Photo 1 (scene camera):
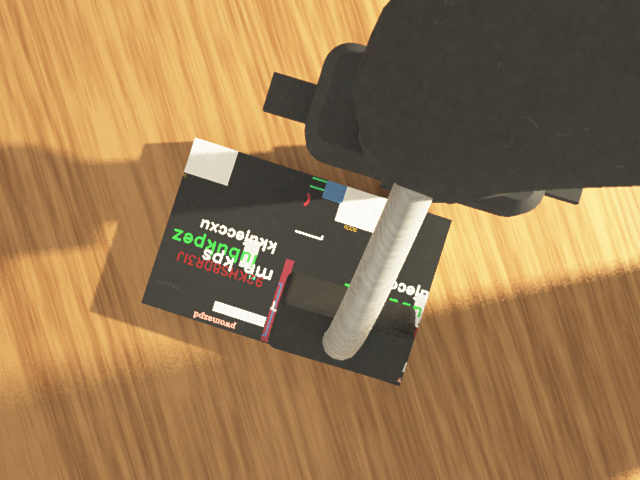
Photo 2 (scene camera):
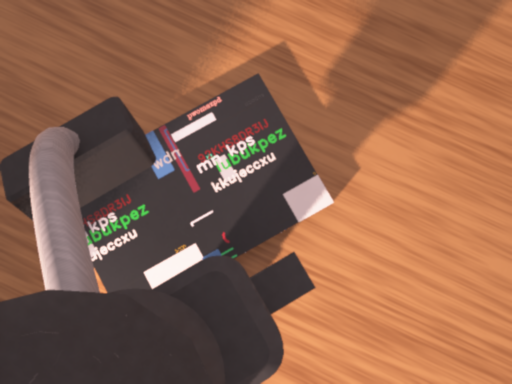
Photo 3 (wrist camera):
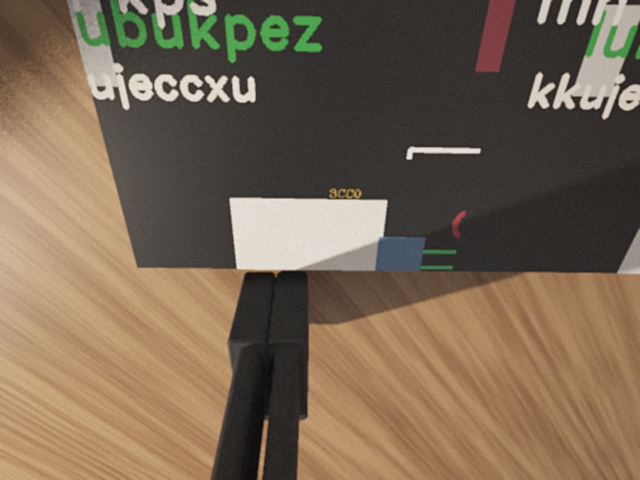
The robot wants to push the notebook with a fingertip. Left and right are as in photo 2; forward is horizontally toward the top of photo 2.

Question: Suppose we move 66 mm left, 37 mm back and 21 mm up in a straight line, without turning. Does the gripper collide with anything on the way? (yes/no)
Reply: no
